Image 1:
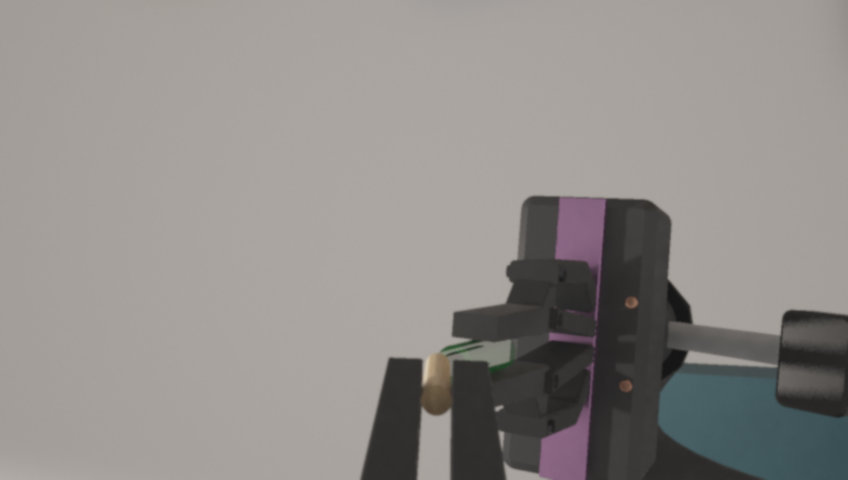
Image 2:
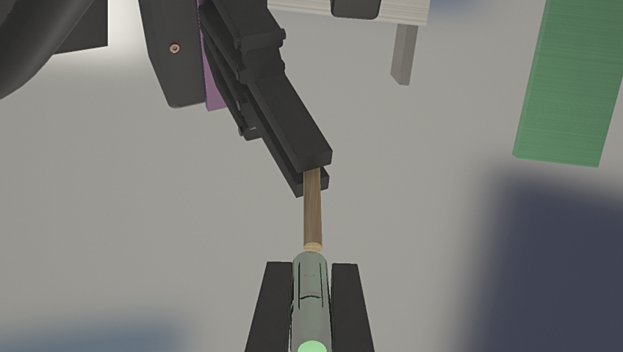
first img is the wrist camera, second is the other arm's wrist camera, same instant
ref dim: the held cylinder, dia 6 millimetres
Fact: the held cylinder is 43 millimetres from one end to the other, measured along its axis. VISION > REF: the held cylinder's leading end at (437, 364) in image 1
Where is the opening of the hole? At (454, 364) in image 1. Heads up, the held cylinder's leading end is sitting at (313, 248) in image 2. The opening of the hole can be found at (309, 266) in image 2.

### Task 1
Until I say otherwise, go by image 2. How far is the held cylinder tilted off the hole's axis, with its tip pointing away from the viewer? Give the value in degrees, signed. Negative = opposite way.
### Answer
24
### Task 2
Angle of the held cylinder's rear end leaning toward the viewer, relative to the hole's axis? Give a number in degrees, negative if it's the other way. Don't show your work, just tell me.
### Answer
24
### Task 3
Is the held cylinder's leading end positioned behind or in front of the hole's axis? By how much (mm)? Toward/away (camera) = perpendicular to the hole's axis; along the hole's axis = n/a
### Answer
0.1 mm behind
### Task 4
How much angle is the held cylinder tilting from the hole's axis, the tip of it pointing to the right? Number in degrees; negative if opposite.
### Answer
-1
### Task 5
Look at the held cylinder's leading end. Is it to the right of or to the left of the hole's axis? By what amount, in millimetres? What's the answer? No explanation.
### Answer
1.3 mm right
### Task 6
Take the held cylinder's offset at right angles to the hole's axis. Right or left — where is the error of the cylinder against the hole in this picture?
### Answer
Right
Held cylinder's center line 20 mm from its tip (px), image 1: (437, 379)
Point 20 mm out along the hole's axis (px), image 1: (422, 374)
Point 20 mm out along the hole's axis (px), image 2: (308, 233)
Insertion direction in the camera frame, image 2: [0.02, 0.39, -0.92]
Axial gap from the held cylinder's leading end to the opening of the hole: 10.8 mm
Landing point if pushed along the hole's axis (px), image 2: (313, 266)
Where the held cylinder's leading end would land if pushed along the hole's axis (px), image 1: (454, 360)
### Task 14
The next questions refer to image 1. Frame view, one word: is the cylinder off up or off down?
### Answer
up
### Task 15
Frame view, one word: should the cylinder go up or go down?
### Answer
down
